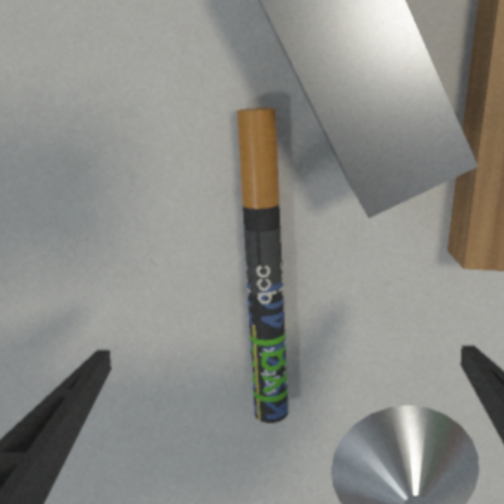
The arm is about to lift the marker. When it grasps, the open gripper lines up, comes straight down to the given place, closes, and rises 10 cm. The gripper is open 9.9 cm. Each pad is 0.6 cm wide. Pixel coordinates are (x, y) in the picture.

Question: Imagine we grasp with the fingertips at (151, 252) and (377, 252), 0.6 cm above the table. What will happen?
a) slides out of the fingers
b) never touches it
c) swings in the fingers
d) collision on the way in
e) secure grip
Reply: e
